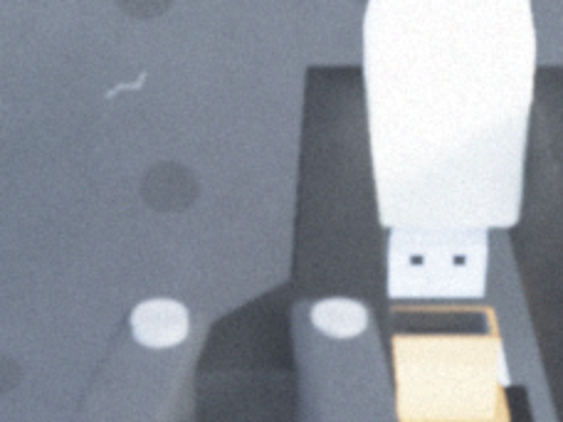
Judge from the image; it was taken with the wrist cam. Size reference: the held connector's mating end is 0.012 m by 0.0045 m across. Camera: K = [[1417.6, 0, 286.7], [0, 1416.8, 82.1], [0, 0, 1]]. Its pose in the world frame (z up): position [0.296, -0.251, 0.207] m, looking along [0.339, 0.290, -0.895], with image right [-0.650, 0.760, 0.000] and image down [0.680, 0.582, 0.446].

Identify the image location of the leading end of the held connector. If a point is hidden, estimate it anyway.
(434, 287)
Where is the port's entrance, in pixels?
(439, 322)
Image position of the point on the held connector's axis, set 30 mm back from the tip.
(445, 75)
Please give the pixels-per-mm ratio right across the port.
7.6
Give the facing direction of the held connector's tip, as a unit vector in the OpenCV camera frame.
[0.00, 0.89, 0.45]
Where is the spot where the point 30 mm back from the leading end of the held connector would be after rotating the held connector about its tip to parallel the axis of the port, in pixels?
(446, 75)
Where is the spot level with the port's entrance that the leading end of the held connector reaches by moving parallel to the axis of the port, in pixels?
(430, 346)
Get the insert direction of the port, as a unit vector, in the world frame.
[0.76, 0.65, 0.00]
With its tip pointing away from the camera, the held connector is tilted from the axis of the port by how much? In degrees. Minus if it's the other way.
0
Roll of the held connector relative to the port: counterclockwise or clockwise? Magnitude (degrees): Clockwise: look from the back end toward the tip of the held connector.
0 degrees
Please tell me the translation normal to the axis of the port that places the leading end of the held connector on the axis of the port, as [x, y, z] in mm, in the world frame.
[-1.0, 1.2, -5.2]
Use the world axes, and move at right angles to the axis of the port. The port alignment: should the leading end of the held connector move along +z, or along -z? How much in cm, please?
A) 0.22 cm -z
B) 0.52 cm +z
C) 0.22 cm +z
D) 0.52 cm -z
D
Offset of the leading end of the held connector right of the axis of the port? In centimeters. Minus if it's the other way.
-0.09
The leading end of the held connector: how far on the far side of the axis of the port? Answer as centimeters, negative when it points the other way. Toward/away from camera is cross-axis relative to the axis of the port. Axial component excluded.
-0.54
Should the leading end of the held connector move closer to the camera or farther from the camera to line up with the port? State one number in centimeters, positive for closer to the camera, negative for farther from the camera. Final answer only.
-0.54
